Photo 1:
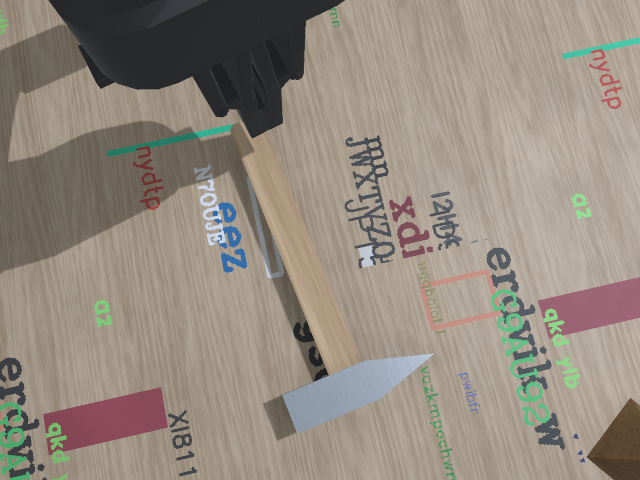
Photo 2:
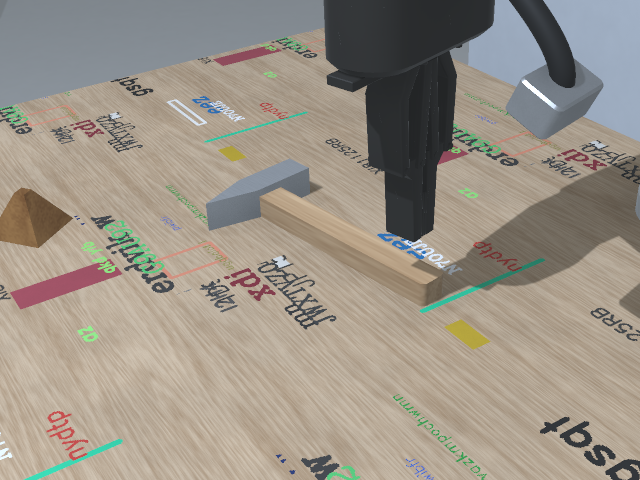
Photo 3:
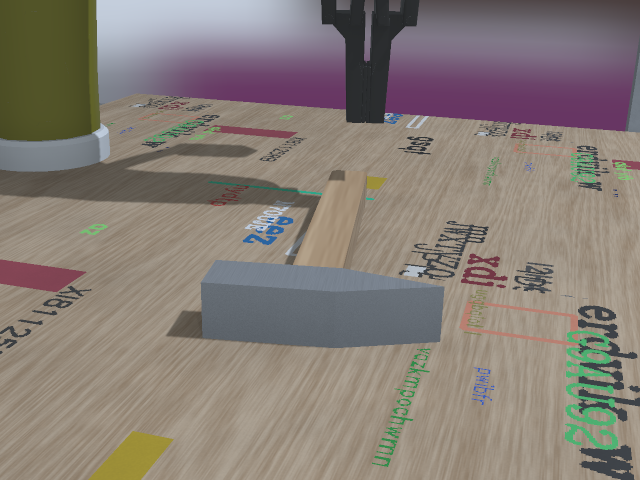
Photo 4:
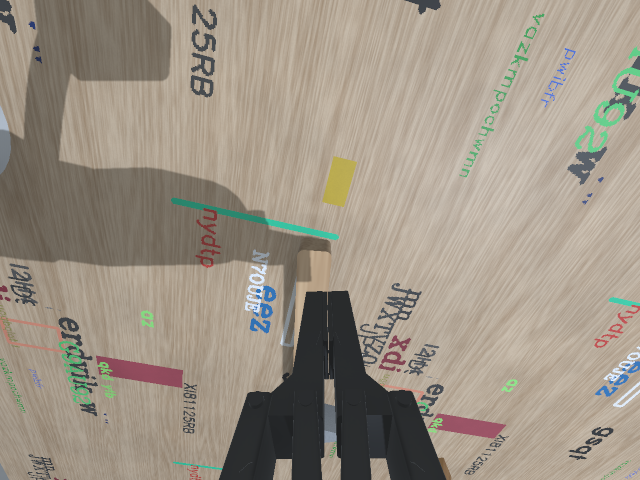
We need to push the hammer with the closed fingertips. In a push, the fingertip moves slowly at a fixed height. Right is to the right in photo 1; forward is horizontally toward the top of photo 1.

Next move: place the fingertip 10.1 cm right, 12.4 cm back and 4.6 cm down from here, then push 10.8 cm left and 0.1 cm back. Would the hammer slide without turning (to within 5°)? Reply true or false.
false
